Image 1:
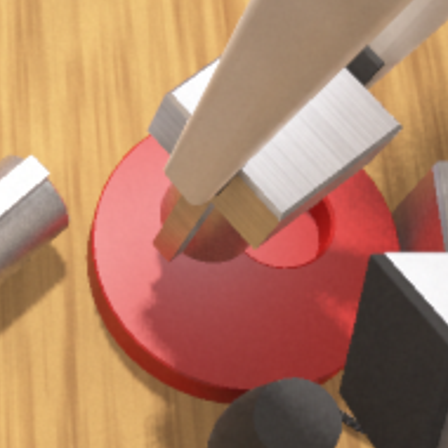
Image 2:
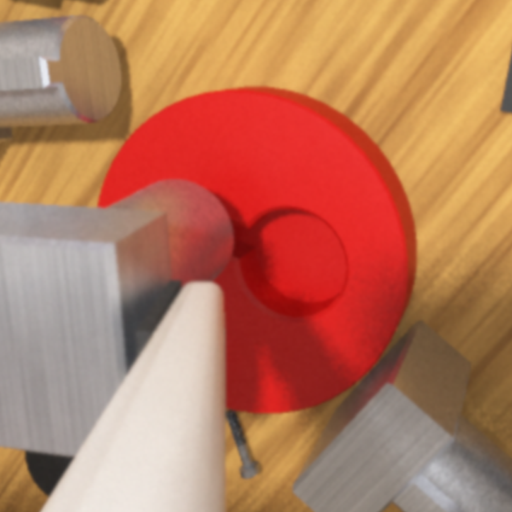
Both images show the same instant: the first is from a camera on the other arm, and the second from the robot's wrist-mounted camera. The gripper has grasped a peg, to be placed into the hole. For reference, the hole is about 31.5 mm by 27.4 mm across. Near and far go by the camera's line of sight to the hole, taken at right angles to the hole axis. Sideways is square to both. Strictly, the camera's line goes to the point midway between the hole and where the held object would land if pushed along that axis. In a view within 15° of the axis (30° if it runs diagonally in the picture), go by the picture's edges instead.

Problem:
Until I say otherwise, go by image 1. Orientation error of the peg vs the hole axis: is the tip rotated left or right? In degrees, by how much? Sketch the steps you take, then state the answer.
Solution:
Tip at x=207, y=218
30 mm back along its center line: x=244, y=167
If it were straight, that would be at x=235, y=165
The difference has a component of 8.4 px right
At about 4.32 px/mm, that's 8.4 / 4.32 = 1.9 mm
Its back end leans asin(1.9 / 30) = 4° that way, so its tip points left
So: 4° left
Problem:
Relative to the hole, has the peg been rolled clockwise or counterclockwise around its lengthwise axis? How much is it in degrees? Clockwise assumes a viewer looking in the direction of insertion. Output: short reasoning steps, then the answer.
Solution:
Across its tip, its midline runs from x=178, y=184 to x=238, y=252
Matched to the hole, that would run from x=189, y=178 to x=226, y=258
So it's rolled about 18° counterclockwise
So: 18° counterclockwise
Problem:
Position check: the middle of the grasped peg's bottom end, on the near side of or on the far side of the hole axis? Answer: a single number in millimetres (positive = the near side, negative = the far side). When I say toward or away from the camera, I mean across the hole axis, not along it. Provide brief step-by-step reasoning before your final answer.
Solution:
Image 1: tip at x=207, y=218, hole at x=281, y=218
Image 2: tip at x=182, y=232, hole at x=290, y=265
Let g be the gap along the axis, d the offset away from image 1's camera, and s the offset to the right in image 1
s ≈ -16.6 mm
In image 1 it looks -9.4 mm out along the axis: 0.48 g + 0.88 d + 0.05 s = -9.4
In image 2 it looks 13.7 mm out along the axis: 0.45 g - 0.82 d + 0.36 s = 13.7
Solving: g = 13.0 mm, d = -16.8 mm
So: 16.8
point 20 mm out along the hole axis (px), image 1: x=302, y=186
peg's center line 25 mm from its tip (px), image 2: x=125, y=272
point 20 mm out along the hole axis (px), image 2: x=258, y=292
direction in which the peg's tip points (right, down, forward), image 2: [0.20, -0.24, 0.95]
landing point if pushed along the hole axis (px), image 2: x=207, y=219
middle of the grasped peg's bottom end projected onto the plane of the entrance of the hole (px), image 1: x=197, y=237
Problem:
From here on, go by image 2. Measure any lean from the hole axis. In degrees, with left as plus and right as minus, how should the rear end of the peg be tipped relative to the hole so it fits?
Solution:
+3°
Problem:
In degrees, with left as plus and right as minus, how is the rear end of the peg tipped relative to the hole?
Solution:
-3°
